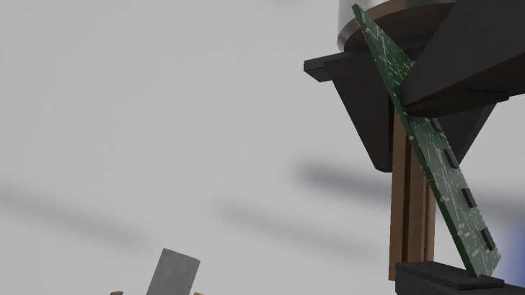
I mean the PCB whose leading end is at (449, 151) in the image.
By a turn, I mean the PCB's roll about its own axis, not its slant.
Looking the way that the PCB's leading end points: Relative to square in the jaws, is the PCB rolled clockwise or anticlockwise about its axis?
anticlockwise
